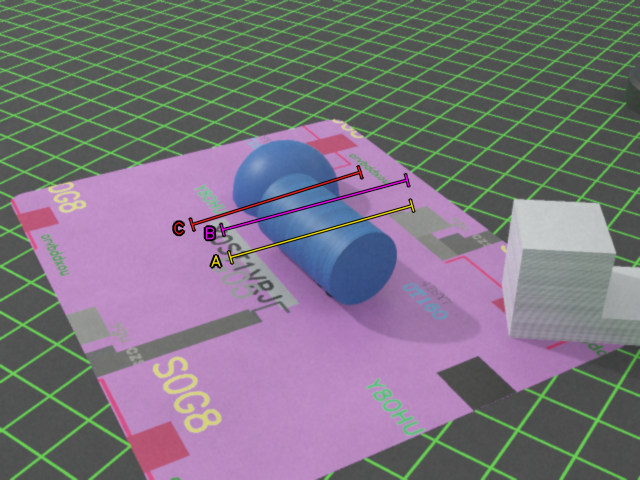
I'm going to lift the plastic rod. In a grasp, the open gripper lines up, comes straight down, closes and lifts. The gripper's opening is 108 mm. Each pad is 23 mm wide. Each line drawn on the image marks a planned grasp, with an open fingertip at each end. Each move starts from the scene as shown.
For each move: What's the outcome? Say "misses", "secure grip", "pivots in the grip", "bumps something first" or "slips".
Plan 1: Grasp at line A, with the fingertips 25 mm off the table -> secure grip
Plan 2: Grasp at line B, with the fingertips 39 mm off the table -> slips
